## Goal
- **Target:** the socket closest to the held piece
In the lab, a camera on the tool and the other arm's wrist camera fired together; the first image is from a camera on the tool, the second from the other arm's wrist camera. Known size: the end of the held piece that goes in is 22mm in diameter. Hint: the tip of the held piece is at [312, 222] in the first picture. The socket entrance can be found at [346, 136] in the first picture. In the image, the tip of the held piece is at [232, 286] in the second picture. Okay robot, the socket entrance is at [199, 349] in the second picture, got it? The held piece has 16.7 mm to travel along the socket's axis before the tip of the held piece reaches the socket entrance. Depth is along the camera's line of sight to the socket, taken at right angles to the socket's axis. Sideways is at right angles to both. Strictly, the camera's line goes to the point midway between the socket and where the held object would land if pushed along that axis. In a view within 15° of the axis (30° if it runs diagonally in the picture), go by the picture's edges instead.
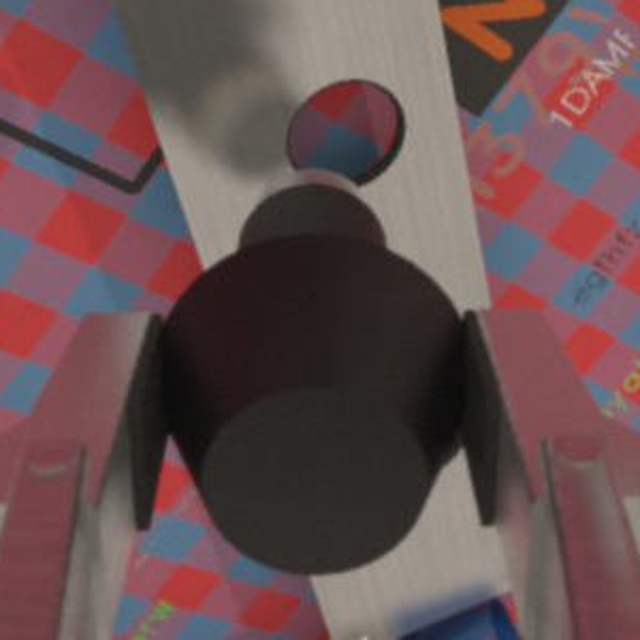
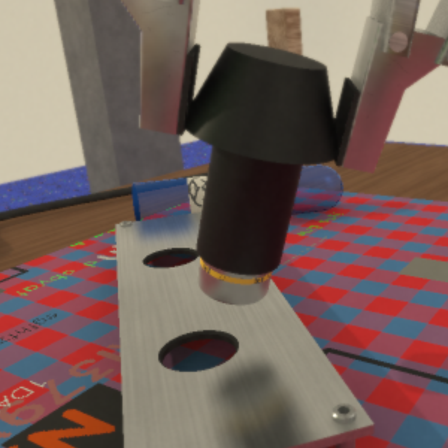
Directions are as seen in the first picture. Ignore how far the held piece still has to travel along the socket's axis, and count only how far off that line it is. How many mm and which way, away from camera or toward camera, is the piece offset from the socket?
1.4 mm away from the camera.

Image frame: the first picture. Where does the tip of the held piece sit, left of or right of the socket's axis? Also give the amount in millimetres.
left, 13.8 mm

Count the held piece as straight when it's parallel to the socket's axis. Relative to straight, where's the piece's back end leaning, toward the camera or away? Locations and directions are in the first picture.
It's leaning toward the camera.

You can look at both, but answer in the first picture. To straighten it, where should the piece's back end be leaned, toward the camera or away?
It should be leaned away from the camera.

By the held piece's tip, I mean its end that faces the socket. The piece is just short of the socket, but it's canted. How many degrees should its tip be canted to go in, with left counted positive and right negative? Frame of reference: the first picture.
+10°
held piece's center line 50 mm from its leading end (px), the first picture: [313, 384]
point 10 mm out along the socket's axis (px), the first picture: [362, 160]
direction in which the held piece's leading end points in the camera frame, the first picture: [-0.01, -0.32, 0.95]
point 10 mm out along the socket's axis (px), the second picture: [194, 320]
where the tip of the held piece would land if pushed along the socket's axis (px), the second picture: [237, 334]
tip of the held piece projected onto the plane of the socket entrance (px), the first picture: [288, 178]
